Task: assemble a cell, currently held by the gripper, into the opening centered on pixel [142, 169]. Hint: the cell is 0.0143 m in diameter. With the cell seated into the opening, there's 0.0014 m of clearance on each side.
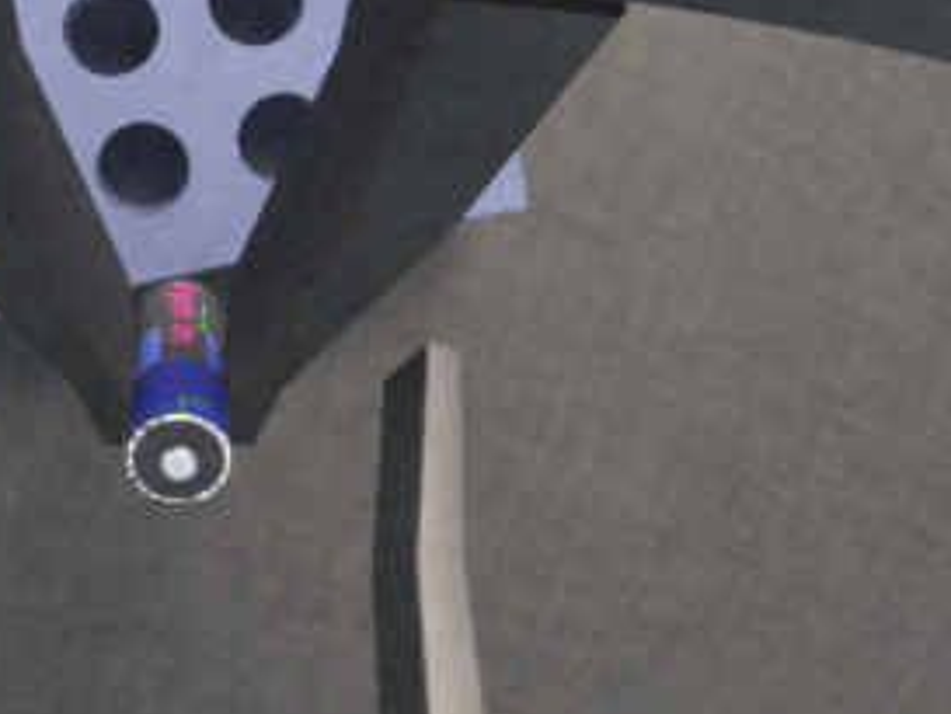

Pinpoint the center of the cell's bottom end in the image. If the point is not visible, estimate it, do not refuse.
(179, 315)
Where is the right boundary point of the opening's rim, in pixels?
(190, 168)
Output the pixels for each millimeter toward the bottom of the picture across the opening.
5.5
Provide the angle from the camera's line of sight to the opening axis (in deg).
3.8
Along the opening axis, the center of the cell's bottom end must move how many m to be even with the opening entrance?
Unclear from nearly end-on: probably 0.0000 to 0.0190 m. A look from the side would settle it.
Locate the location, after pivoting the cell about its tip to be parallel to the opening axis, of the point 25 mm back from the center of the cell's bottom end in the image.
(182, 347)
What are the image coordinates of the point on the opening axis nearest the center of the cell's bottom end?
(142, 171)
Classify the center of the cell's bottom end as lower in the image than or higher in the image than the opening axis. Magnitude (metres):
0.0258 m lower
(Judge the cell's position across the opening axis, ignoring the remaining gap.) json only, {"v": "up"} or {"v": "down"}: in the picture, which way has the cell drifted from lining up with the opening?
{"v": "down"}
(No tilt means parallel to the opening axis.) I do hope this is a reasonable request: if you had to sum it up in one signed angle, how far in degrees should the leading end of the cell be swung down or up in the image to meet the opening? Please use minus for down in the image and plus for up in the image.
-12.0°
